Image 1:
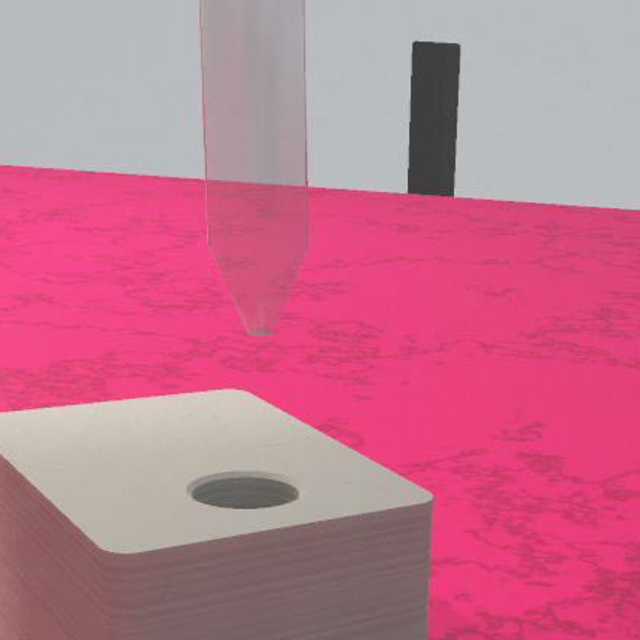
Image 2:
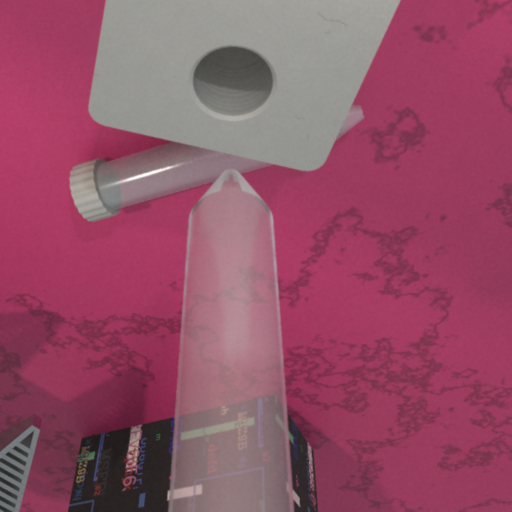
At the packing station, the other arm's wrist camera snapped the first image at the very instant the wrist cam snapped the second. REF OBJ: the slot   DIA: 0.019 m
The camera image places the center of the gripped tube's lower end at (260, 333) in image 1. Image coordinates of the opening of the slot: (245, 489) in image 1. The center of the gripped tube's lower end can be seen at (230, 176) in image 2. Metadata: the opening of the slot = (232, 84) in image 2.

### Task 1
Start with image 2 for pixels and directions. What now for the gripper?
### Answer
Swing the gripped tube's back end 3 deg away from the viewer, pivoting on its tip. Shift the gripped tube 4.2 mm toward the viewer. Then slide it straight in.
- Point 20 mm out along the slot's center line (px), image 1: (244, 379)
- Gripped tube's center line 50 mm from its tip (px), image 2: (231, 372)
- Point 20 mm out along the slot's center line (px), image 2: (231, 135)
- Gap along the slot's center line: 28.8 mm
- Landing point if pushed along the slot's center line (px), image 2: (232, 99)
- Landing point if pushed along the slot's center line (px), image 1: (261, 495)
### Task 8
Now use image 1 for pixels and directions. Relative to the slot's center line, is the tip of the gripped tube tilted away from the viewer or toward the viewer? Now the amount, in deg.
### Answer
Toward, 3 deg
